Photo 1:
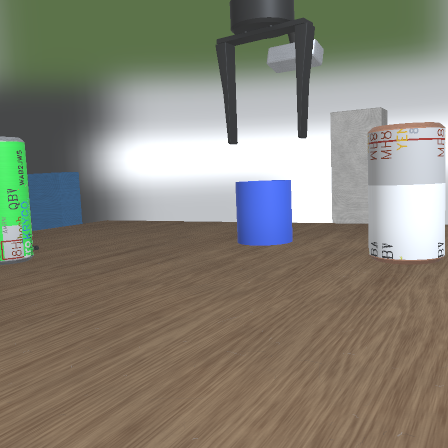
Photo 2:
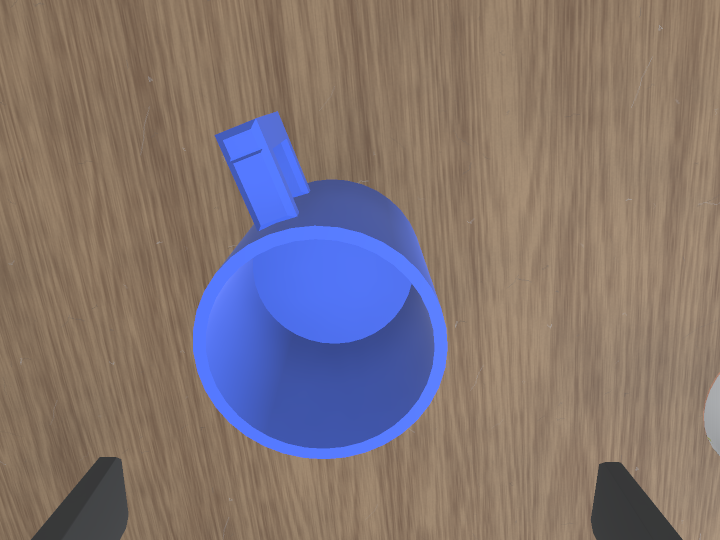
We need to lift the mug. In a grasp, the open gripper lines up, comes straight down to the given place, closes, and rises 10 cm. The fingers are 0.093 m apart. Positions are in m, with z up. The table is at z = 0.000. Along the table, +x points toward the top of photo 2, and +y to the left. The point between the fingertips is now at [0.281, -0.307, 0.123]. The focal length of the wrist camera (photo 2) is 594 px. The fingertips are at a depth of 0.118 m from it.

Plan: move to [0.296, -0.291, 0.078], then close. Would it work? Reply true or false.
false
